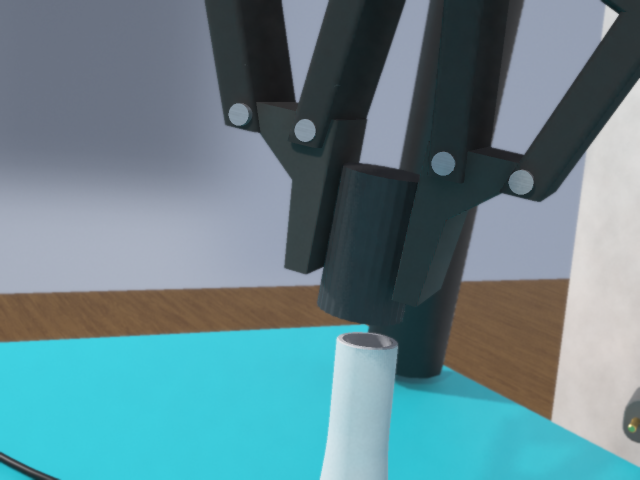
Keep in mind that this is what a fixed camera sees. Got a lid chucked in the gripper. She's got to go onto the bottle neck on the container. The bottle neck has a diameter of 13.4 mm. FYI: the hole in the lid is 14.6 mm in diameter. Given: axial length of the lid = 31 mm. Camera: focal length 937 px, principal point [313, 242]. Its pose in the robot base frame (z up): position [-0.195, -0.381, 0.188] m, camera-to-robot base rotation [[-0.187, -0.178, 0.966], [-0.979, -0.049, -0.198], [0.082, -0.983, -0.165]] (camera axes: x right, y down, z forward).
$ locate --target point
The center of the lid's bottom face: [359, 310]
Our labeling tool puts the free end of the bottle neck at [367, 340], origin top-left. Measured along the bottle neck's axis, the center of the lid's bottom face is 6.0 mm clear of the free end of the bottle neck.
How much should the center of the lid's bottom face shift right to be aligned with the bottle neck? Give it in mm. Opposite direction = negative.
2.3
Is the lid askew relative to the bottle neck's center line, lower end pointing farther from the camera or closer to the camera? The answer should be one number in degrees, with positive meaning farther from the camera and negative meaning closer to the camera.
3
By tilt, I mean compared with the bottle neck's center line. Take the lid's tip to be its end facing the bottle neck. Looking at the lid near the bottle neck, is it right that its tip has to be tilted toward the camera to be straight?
Yes
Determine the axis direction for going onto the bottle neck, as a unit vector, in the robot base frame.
[0.00, 0.00, -1.00]
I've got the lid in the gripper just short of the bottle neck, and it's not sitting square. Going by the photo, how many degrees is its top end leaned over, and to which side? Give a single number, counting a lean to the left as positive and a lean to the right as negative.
-5°
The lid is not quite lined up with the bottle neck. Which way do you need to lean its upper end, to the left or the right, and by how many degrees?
To the left, 5°
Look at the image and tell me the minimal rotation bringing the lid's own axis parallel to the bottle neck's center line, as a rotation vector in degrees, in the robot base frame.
[-5, 4, 0]
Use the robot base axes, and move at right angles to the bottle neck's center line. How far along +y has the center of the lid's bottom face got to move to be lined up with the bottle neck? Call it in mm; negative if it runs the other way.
-1.9
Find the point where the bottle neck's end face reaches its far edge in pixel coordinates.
[368, 332]
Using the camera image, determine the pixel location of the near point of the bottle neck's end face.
[366, 348]
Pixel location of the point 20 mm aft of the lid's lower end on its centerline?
[377, 221]
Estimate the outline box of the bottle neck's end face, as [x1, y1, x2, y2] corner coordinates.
[336, 331, 398, 349]
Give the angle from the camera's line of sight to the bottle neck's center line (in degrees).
75
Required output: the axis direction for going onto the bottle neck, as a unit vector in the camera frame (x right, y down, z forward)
[-0.08, 0.98, 0.16]
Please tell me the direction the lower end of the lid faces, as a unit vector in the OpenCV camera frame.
[-0.17, 0.96, 0.21]
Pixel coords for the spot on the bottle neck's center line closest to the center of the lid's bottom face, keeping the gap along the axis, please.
[370, 313]
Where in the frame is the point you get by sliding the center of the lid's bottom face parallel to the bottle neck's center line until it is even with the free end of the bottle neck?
[357, 337]
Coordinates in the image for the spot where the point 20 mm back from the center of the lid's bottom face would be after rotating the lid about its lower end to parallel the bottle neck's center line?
[368, 219]
